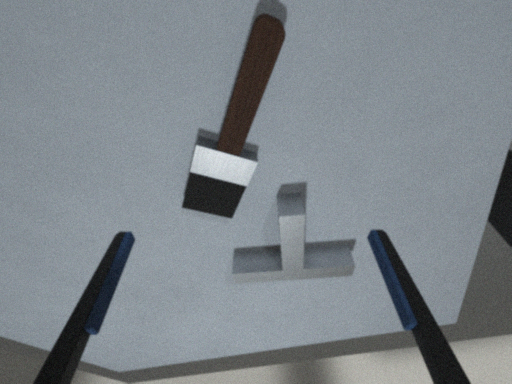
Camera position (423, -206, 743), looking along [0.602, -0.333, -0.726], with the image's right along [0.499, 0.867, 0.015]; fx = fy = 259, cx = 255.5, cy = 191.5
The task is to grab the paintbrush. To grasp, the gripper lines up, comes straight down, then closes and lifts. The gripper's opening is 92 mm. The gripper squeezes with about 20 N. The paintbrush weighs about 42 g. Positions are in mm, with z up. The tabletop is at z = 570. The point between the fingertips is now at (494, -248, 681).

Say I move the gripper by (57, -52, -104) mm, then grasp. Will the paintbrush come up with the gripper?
Yes
